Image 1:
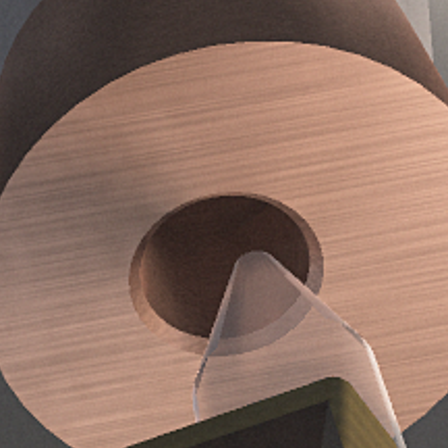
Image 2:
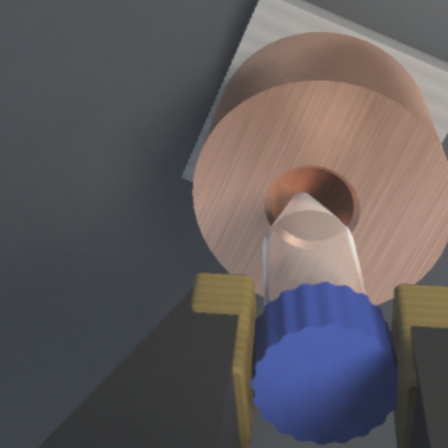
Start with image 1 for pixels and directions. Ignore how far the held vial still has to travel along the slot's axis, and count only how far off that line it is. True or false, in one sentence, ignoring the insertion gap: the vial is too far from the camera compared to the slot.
False, it is not too far from the camera.

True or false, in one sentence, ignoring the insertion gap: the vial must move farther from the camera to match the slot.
True, it must move farther from the camera.

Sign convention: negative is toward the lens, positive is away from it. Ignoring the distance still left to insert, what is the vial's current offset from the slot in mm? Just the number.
-3.4

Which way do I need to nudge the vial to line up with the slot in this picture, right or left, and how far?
Left, 3.1 mm

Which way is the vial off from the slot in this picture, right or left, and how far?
Right, 3.1 mm

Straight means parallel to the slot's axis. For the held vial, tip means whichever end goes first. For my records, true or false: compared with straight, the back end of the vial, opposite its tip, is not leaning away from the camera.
False
